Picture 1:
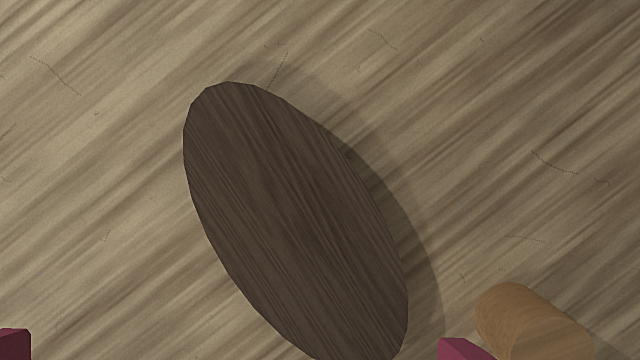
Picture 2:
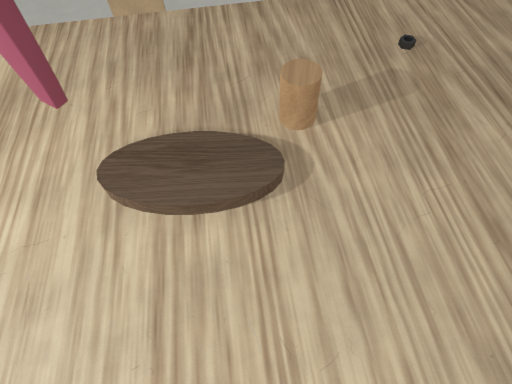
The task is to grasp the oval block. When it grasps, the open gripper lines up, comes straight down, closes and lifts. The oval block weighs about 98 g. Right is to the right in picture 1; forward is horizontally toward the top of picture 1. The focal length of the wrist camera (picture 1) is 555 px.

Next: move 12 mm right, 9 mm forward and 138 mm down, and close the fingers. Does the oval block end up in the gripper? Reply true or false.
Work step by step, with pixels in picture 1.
Open fingertips: (190, 222) and (398, 227)
Their height above the table: 7 mm
Way in: clear.
The fingers overlap it by 9 mm from their tips.
Width at the pads: 96 mm
Once gripped, the pads press on it about 20° from head-on.
Weight: about 98 g
Center of mass: (297, 228), 3 mm horizontally from the middle of where it's gripped
The pads can hold that.
Answer: true
